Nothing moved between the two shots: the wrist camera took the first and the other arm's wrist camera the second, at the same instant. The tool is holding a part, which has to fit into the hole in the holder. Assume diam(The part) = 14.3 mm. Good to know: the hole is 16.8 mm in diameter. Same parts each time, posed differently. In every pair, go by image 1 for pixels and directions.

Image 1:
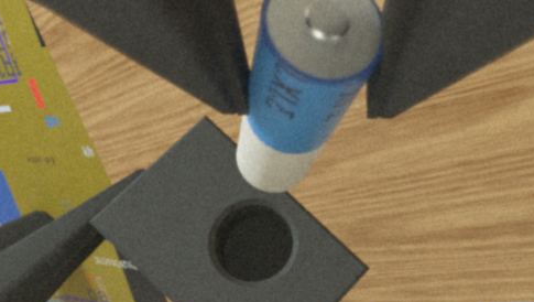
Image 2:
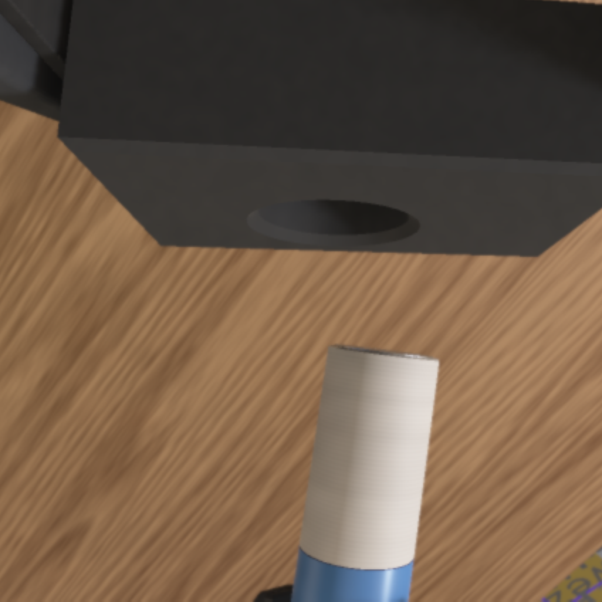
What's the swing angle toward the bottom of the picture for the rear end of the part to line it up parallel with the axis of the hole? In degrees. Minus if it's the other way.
1
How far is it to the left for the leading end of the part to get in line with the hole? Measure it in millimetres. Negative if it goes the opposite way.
5

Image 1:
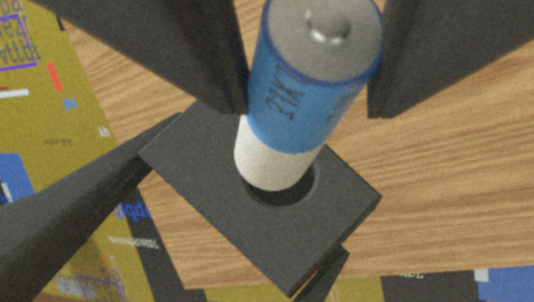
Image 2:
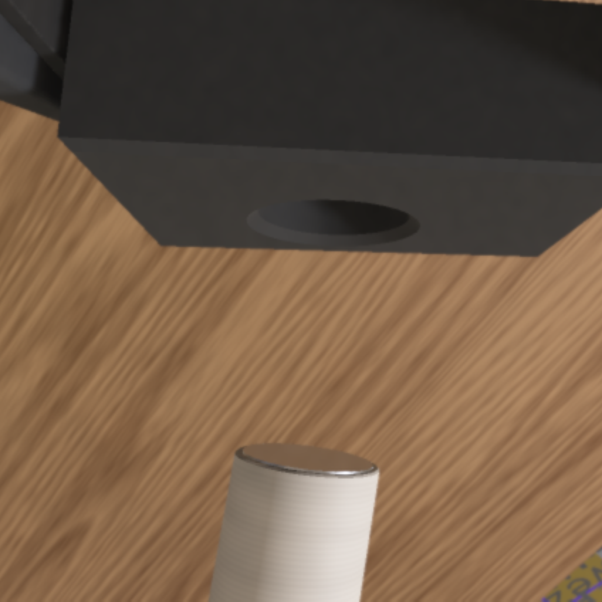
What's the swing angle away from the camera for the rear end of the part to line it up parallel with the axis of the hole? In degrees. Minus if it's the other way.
2
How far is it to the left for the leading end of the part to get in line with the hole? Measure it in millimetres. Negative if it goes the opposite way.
-1

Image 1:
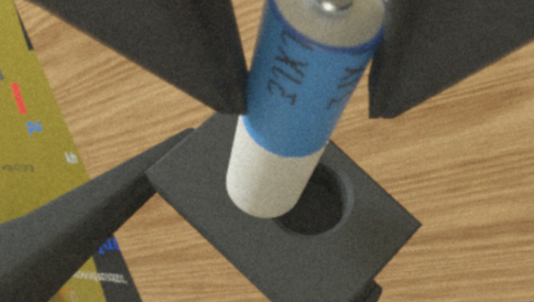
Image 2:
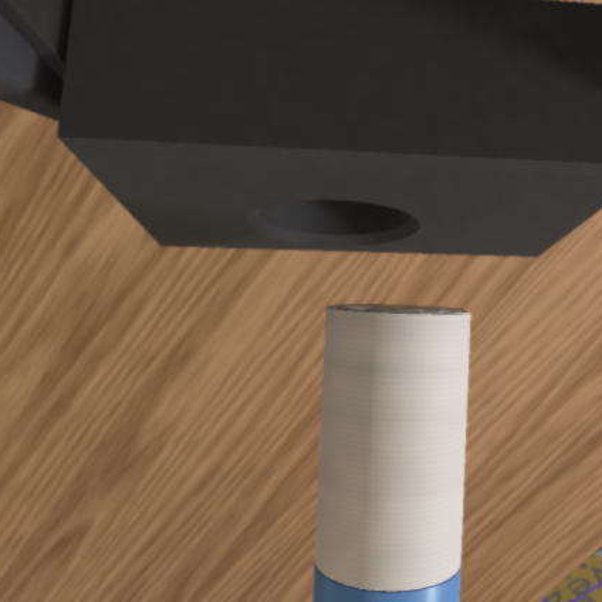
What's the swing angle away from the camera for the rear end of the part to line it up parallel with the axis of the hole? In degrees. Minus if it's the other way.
-8
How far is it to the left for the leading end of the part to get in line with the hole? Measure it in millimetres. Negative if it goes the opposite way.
-10
